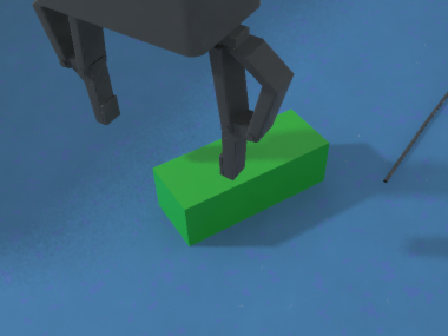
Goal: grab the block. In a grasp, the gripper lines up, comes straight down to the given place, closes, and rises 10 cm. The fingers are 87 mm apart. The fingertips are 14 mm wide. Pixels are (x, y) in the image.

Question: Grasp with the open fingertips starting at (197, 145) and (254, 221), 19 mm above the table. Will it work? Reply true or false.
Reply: true
